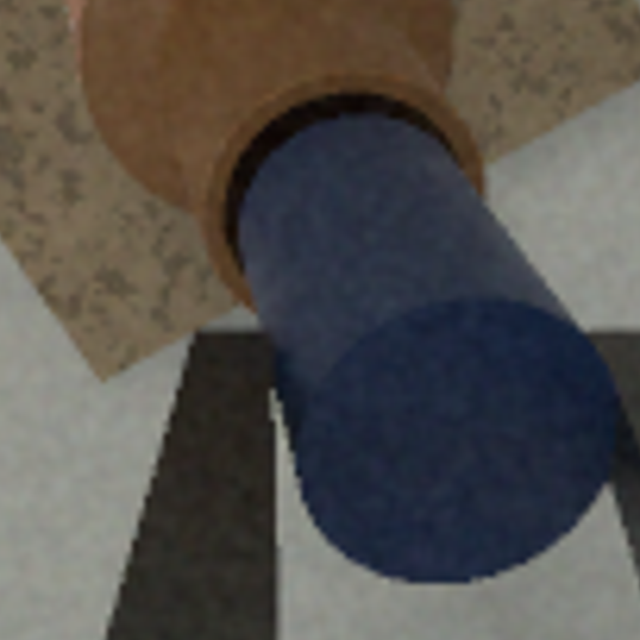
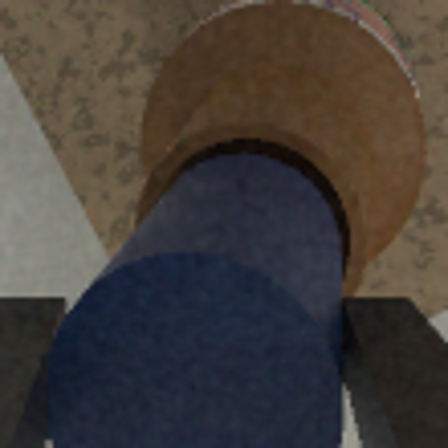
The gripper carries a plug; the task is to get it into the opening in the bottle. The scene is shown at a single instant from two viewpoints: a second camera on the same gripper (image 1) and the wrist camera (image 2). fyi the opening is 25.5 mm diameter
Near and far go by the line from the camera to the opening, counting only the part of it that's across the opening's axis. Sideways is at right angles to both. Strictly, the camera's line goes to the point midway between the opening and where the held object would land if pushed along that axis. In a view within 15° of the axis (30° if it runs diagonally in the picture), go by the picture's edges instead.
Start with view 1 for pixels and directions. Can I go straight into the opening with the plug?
Yes. It's lined up and straight, so guide it straight in.
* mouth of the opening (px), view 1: [345, 208]
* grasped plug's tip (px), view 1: [354, 225]
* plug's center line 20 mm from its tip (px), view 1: [397, 314]
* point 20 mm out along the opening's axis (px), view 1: [385, 292]
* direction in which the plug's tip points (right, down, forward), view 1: [-0.14, -0.43, 0.89]
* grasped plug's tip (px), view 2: [244, 249]
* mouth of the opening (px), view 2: [249, 238]
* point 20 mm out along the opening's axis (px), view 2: [230, 294]
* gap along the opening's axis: 4 mm
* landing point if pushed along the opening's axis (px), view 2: [248, 238]
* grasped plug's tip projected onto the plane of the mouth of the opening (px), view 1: [346, 208]
